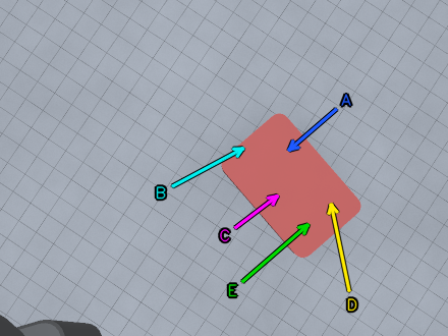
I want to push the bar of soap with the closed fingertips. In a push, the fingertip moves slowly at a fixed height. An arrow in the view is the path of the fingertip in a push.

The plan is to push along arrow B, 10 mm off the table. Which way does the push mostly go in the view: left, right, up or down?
right

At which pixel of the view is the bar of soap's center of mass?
[289, 185]

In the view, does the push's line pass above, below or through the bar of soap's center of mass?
Above it

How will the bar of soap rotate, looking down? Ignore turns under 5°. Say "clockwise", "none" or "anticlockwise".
clockwise
